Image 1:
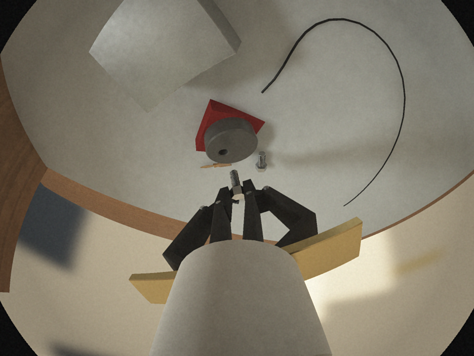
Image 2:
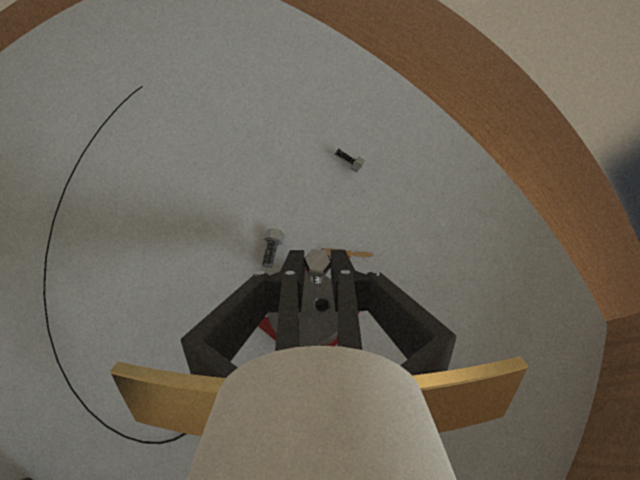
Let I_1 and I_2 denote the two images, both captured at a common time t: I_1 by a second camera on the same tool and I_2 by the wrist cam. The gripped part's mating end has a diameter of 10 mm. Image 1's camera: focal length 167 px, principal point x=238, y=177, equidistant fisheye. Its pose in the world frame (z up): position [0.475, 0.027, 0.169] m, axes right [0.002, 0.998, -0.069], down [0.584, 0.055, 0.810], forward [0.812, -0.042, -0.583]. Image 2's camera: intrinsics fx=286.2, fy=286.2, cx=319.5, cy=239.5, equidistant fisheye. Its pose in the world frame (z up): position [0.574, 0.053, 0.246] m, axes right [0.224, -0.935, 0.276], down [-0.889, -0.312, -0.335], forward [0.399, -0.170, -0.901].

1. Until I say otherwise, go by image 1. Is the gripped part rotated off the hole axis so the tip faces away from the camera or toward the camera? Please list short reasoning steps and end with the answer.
If it were straight, the gripped part would be seen about 60° from end-on
It's seen about 56° from end-on
Its tail end leans 60 - 56 = 4° toward the camera, so its tip points away from the camera
Answer: Away
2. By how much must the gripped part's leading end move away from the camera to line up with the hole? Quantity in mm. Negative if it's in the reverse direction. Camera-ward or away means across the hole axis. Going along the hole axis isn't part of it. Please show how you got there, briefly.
Image 1: tip at x=233, y=171, hole at x=223, y=152
Image 2: tip at x=316, y=277, hole at x=322, y=304
Let g be the gap along the axis, d the offset away from image 1's camera, and s the offset to the right in image 1
s ≈ 6.7 mm
In image 1 it looks 24.4 mm out along the axis: 0.8 g + 0.6 d - 0.01 s = 24.4
In image 2 it looks 18.7 mm out along the axis: 0.32 g + 0.95 d + 0.02 s = 18.7
Solving: g = 21.3 mm, d = 12.4 mm
Answer: -12.4
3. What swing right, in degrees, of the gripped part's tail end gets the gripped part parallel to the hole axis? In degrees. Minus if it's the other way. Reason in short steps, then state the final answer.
Tip at x=233, y=171
30 mm back along its center line: x=238, y=194
If it were straight, that would be at x=238, y=194
The difference has a component of 0.7 px left
At about 0.91 px/mm, that's 0.7 / 0.91 = 0.8 mm
Its tail end leans asin(0.8 / 30) = 2° that way, so its tip points right
Answer: 2
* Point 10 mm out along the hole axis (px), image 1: x=224, y=159
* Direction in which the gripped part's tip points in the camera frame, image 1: [-0.19, -0.83, 0.52]
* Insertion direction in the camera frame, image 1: [-0.22, -0.86, 0.46]
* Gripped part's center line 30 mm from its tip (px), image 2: x=317, y=262
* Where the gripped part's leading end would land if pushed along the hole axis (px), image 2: x=315, y=288
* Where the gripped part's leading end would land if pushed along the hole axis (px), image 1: x=230, y=157
